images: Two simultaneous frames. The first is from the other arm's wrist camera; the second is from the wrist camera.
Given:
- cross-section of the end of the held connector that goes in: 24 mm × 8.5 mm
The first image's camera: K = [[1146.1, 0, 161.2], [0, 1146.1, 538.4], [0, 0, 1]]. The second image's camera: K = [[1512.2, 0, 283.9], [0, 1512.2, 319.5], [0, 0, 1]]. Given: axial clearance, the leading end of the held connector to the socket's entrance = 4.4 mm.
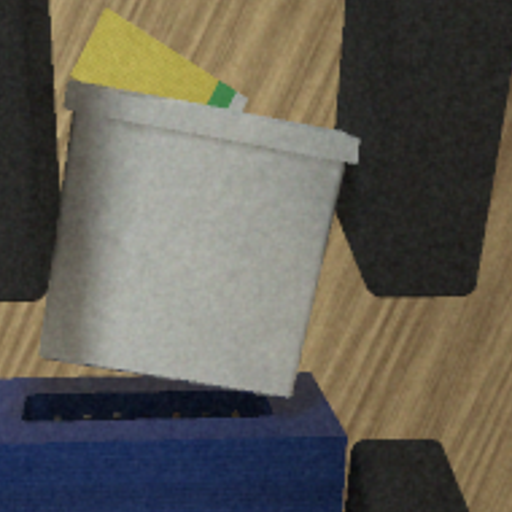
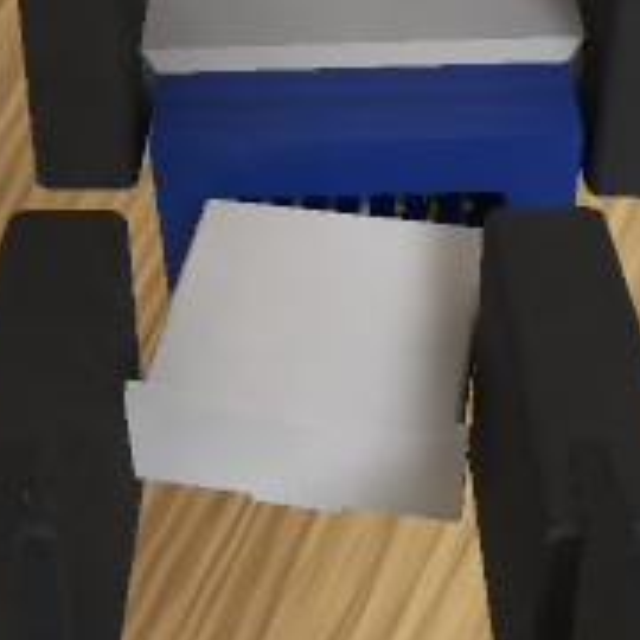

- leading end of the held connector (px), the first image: (164, 367)
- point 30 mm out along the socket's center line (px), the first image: (142, 79)
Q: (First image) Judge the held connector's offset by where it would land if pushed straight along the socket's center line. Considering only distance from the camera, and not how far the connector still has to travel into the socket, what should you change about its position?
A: Move it farther from the camera
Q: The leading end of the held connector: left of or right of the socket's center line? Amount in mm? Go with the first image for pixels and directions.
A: 2 mm right
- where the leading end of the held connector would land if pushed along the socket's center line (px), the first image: (165, 411)
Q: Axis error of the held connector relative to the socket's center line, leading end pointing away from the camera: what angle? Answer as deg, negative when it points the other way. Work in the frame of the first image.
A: -1
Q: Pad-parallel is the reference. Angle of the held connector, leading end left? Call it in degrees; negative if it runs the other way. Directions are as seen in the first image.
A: 11
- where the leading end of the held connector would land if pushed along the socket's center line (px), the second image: (345, 215)
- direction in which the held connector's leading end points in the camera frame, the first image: [-0.18, 0.90, 0.39]
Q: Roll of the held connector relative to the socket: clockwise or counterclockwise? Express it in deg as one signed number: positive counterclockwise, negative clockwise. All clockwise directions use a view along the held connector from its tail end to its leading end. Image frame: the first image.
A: -1
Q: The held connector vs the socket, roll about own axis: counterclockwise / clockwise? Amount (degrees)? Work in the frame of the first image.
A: 1° clockwise
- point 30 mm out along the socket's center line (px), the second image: (375, 501)
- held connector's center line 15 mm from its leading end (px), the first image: (194, 209)
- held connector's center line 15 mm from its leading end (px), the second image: (313, 377)
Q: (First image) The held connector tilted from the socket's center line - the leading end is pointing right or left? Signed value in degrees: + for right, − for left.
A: -11
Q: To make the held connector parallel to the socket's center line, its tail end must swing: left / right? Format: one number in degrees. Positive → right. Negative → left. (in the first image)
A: -11
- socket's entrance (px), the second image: (365, 233)
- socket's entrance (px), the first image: (146, 405)
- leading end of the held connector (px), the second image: (346, 248)
